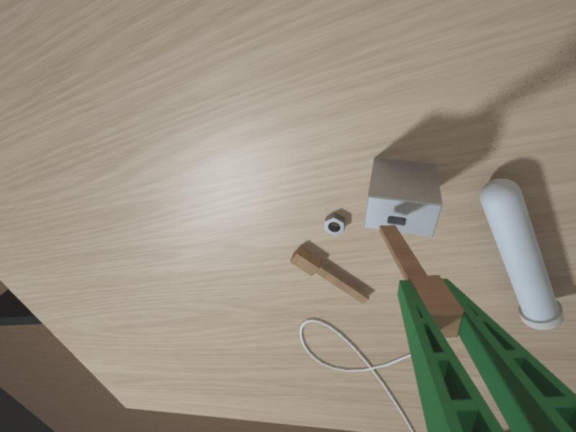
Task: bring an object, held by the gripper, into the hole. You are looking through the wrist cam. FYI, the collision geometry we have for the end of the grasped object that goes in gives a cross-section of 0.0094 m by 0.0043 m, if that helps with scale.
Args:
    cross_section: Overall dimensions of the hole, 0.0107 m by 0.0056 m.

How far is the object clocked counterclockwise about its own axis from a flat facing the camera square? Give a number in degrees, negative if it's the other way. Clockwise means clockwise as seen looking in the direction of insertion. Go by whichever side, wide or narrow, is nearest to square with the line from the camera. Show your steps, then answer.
Across its leading end, its midline runs from x=379, y=228 to x=395, y=228
Square to the camera, that would run from x=380, y=232 to x=394, y=224
So it's rolled about 31° clockwise
Answer: -31
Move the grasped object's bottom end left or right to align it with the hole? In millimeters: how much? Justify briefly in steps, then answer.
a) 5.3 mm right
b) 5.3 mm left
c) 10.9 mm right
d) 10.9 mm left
Leading end at x=387, y=228, hole at x=396, y=220
Gap along the axis ≈ 10.6 mm
Pushed straight in, it lands at x=388, y=218
Its miss has a component of 9.0 px left
Scale that way ≈ 1.7 px/mm
Offset = 9.0 / 1.7 = 5.3 mm
Answer: a
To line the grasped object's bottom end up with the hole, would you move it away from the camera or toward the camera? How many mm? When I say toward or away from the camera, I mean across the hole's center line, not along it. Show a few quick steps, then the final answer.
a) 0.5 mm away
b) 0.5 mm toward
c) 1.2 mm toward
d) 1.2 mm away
Leading end at x=387, y=228, hole at x=396, y=220
Gap along the axis ≈ 10.6 mm
Pushed straight in, it lands at x=388, y=218
Its miss has a component of 1.7 px toward the camera
Scale that way ≈ 1.36 px/mm
Offset = 1.7 / 1.36 = 1.2 mm
Answer: d
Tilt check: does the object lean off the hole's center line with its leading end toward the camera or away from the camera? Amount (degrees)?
Away, 7 deg
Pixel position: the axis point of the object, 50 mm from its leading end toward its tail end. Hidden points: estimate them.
x=416, y=277
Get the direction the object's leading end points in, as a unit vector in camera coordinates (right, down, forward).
[-0.01, -0.45, 0.90]
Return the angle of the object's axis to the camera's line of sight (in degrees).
32 deg
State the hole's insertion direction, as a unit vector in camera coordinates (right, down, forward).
[0.26, -0.56, 0.79]
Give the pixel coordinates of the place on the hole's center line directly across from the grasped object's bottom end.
x=396, y=230
